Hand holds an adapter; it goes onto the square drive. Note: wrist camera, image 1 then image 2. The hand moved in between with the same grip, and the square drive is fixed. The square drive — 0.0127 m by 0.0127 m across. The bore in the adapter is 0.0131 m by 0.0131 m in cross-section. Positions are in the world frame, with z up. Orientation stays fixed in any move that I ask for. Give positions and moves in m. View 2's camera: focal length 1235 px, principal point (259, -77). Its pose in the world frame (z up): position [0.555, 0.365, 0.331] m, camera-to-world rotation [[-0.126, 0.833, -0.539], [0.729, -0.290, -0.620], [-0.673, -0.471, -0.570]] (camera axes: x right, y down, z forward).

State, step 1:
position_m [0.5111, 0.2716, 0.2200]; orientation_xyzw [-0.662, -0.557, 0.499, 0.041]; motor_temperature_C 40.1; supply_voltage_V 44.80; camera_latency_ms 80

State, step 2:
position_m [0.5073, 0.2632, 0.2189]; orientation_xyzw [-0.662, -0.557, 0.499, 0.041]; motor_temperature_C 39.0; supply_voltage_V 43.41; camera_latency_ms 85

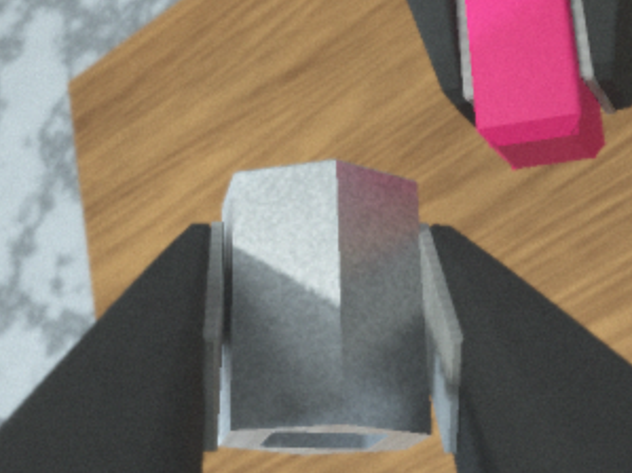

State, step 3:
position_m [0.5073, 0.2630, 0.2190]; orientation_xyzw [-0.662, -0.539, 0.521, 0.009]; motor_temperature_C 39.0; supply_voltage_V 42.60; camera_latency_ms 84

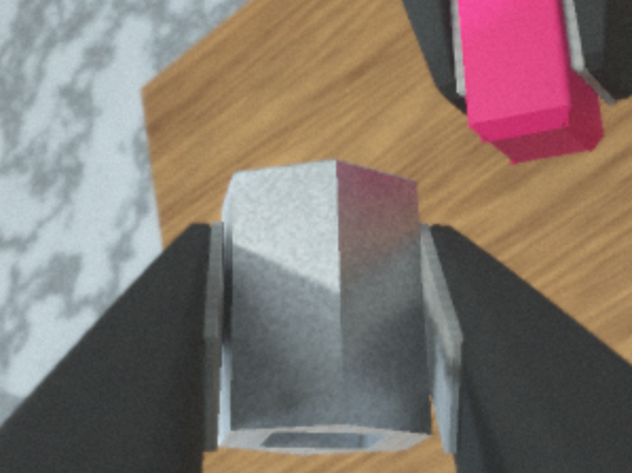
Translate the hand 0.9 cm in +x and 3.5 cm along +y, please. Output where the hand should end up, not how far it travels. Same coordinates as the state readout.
[0.5163, 0.2980, 0.2190]
